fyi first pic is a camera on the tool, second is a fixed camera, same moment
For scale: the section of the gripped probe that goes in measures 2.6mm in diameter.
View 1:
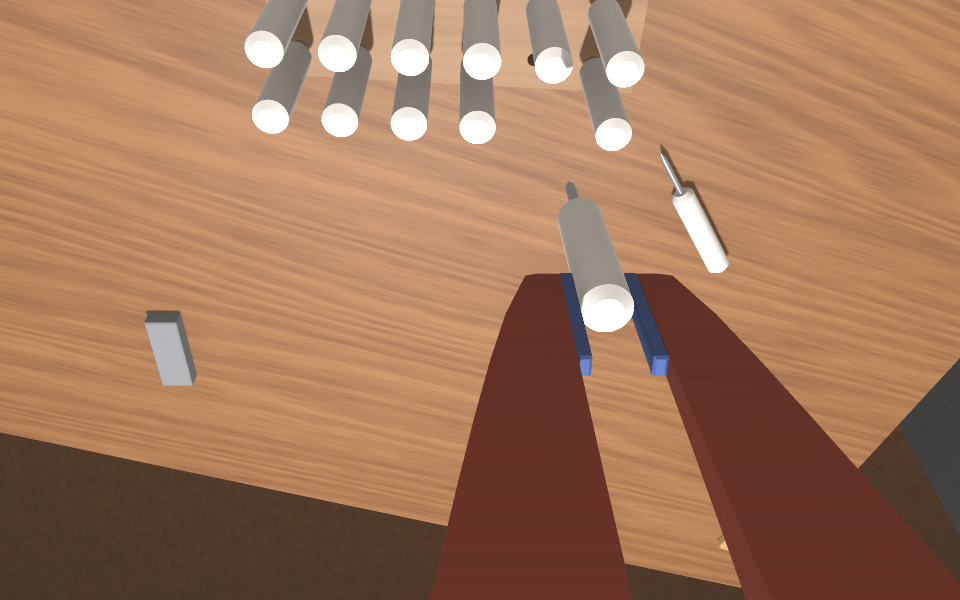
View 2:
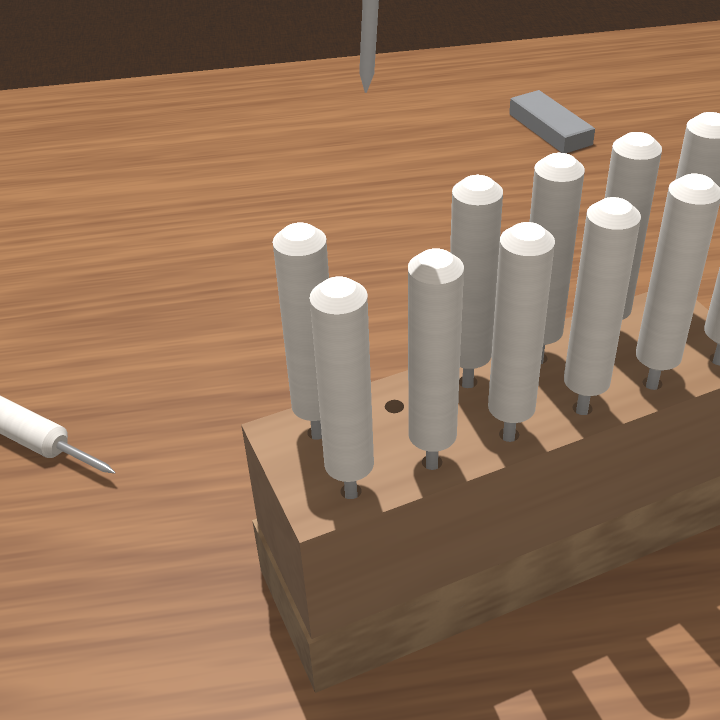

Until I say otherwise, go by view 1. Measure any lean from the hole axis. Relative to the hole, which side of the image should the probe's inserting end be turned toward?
Right
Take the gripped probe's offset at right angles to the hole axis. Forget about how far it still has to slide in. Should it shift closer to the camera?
Yes
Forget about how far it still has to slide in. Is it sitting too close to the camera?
No
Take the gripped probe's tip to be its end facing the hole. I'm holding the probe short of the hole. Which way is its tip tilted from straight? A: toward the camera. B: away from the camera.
B
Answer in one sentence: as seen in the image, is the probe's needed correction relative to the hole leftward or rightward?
Its needed correction is leftward.
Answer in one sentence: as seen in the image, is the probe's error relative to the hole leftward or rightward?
Its error is rightward.
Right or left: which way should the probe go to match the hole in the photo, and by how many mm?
Left, 3.6 mm
